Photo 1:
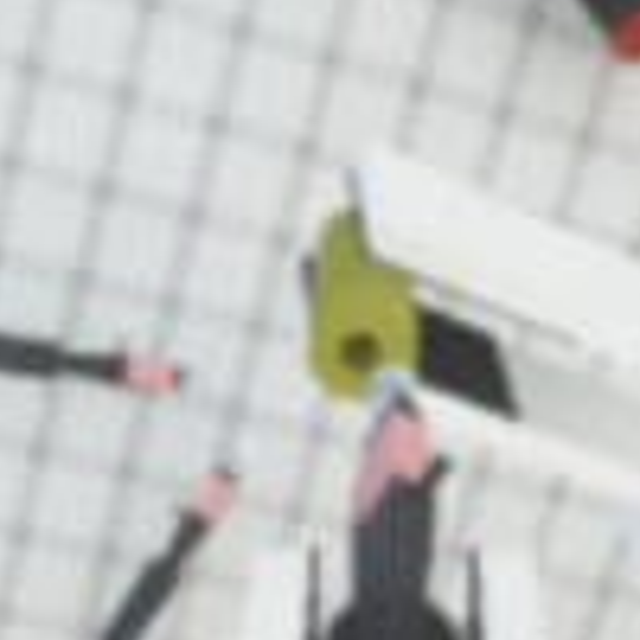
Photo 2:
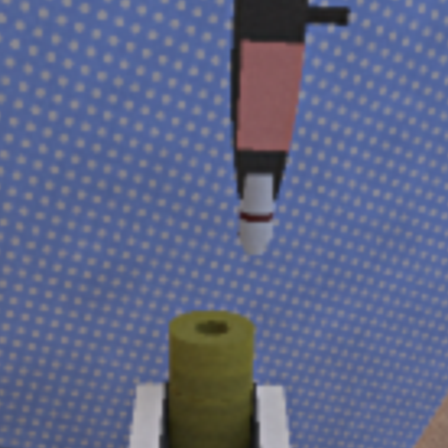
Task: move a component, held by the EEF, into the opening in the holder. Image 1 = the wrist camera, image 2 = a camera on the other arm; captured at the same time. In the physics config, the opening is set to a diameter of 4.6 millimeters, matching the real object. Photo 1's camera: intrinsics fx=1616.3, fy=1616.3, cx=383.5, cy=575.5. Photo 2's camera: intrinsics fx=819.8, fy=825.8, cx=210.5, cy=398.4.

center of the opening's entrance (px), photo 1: (360, 354)
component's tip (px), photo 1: (393, 375)
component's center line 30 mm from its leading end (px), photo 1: (392, 563)
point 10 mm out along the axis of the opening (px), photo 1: (358, 406)
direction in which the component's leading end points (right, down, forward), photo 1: [0.01, -0.59, 0.81]
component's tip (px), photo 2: (253, 252)
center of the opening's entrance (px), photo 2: (212, 326)
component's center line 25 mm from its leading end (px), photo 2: (269, 21)
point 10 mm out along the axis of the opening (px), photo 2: (214, 250)
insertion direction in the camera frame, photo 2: [-0.02, 0.88, 0.48]
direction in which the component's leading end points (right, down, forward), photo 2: [-0.04, 0.88, 0.48]
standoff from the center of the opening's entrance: 10.3 mm
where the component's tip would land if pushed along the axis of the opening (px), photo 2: (249, 331)
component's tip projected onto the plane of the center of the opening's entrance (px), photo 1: (393, 323)
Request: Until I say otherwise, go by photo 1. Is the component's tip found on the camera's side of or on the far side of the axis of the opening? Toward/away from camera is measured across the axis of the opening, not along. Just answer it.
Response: camera's side
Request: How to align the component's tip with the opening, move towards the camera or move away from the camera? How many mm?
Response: away, 3.6 mm
